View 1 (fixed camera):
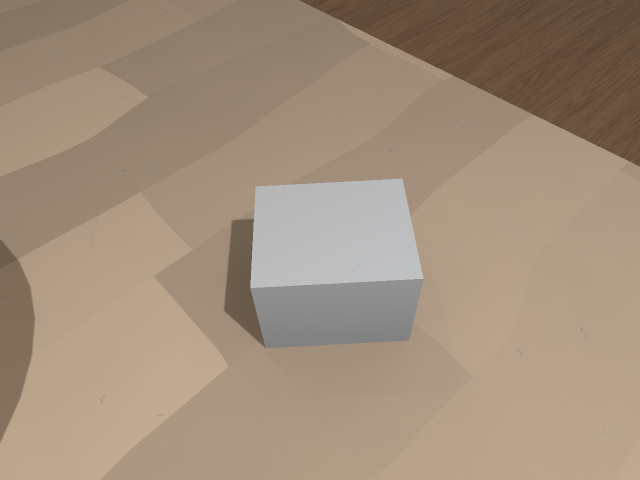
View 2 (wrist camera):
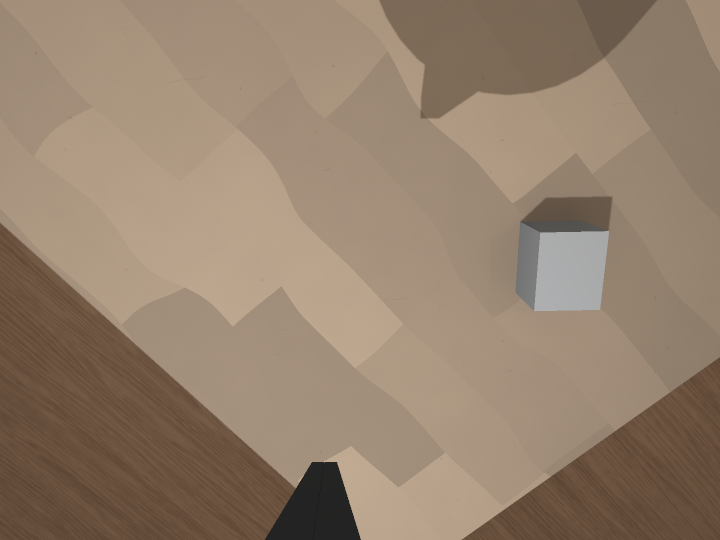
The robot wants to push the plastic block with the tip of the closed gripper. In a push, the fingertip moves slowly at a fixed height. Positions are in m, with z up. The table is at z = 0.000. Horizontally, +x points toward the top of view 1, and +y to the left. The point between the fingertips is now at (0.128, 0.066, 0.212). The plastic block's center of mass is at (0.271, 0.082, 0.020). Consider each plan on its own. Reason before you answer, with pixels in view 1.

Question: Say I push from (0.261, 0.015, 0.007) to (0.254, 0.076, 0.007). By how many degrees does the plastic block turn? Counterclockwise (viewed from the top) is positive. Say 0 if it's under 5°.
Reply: Center of mass: (333, 264)
Path: (519, 306) to (349, 324)
Looking along the push, its line passes 0.018 m left of the center of mass.
Pushing on the left turns it clockwise.
Answer: -23

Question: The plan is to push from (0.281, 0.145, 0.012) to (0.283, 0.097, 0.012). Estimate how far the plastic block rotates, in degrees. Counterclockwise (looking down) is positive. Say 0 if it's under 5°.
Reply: Center of mass: (333, 264)
Path: (165, 257) to (293, 250)
Looking along the push, its line passes 0.013 m left of the center of mass.
Pushing on the left turns it clockwise.
Answer: -8
